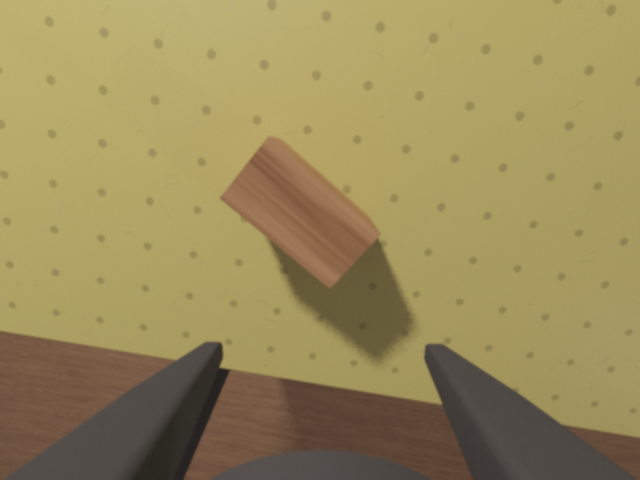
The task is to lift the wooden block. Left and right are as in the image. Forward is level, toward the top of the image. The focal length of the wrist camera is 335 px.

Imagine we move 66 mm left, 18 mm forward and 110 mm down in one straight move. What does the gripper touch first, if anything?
The wooden block

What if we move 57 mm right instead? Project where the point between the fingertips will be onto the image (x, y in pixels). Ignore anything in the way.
(469, 352)

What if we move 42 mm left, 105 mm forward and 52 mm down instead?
(232, 83)
